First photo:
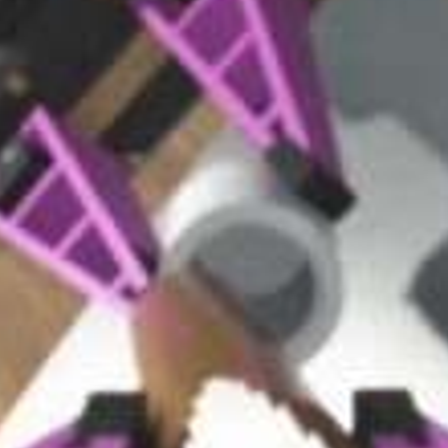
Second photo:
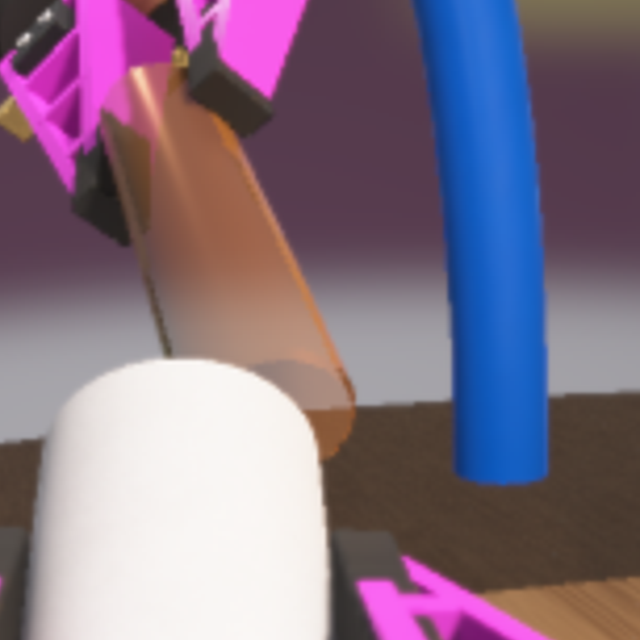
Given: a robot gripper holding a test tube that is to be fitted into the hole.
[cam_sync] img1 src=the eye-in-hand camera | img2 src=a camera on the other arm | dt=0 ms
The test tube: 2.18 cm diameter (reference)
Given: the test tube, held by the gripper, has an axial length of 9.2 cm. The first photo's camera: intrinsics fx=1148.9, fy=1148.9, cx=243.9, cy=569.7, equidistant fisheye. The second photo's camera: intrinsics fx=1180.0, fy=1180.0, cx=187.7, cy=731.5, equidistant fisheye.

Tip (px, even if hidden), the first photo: (189, 328)
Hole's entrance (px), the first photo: (250, 293)
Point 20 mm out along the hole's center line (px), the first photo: (249, 325)
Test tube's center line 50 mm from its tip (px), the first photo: (219, 395)
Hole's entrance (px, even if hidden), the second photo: (179, 466)
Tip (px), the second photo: (273, 424)
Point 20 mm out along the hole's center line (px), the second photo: (180, 366)
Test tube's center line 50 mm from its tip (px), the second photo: (200, 225)
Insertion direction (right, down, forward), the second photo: [0.00, 0.83, -0.56]
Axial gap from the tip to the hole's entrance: 0.003 m
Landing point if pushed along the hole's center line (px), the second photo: (274, 441)
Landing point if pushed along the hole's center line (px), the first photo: (190, 323)
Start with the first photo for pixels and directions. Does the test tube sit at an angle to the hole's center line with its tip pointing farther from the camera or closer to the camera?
Farther
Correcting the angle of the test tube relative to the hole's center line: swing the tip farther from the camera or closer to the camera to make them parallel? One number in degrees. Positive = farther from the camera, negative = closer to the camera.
-7
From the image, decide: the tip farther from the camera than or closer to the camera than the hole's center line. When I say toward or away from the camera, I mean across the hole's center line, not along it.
Farther
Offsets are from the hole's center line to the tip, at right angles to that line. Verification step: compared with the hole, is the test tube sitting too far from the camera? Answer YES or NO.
YES
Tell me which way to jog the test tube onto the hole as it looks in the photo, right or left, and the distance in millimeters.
Right, 10 millimeters
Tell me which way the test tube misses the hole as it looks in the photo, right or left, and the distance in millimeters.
Left, 10 millimeters
